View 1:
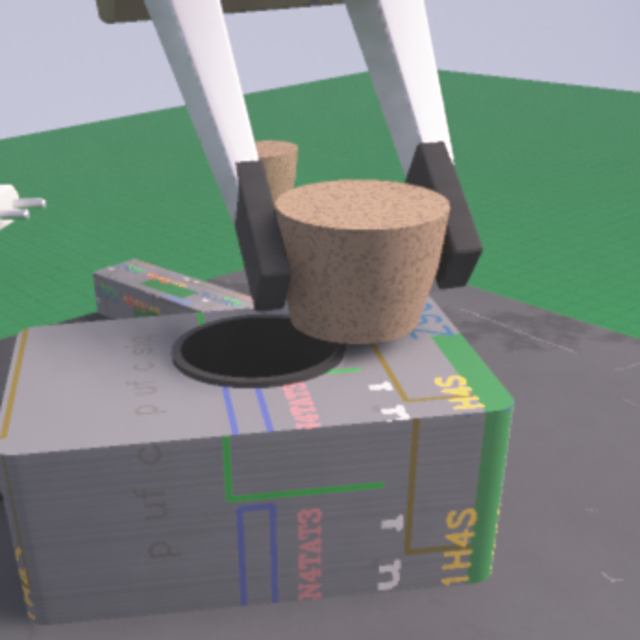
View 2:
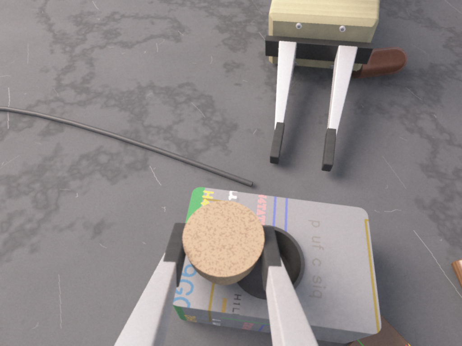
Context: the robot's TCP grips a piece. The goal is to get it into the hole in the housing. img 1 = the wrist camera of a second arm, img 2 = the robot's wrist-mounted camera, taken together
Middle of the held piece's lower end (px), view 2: (224, 256)
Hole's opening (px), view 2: (267, 259)
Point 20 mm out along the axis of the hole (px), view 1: (255, 254)
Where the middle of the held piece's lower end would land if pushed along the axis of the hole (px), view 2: (224, 258)
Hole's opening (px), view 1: (257, 345)
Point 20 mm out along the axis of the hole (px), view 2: (273, 245)
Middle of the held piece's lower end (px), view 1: (353, 318)
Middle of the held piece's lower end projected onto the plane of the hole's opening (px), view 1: (353, 332)
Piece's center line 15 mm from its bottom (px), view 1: (358, 250)
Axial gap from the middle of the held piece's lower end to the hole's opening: 3.3 mm
